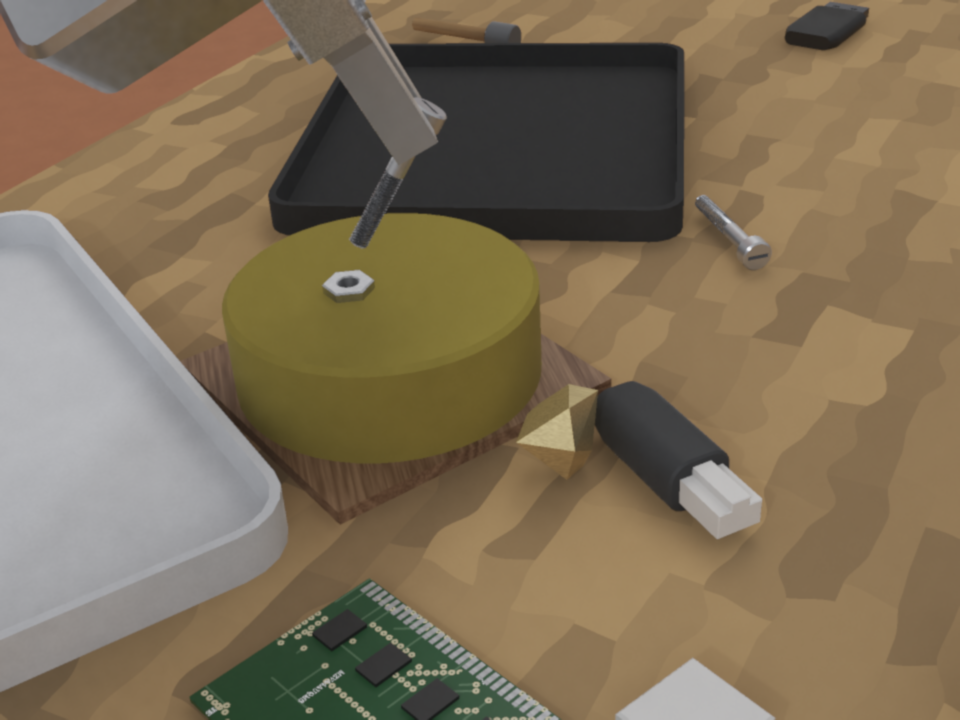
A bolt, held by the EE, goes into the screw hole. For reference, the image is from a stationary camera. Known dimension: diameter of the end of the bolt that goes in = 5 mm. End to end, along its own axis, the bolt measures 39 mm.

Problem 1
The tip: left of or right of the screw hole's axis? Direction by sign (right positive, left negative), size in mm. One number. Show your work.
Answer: Tip at [357, 243], screw hole at [348, 281]
Gap along the axis ≈ 10.4 mm
Pushed straight in, it lands at [362, 279]
Its miss has a component of 14.2 px right
Scale that way ≈ 3.96 px/mm
Offset = 14.2 / 3.96 = 3.6 mm
Final answer: 3.6

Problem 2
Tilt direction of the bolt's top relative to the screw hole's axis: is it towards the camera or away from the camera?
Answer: away

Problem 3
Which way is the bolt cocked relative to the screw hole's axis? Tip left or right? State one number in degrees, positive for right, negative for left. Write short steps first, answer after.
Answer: Tip at [357, 243]
30 mm back along its center line: [412, 140]
If it were straight, that would be at [345, 131]
The difference has a component of 66.3 px right
At about 4.2 px/mm, that's 66.3 / 4.2 = 15.8 mm
Its top leans asin(15.8 / 30) = 32° that way, so its tip points left
Final answer: -32
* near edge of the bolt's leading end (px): [358, 247]
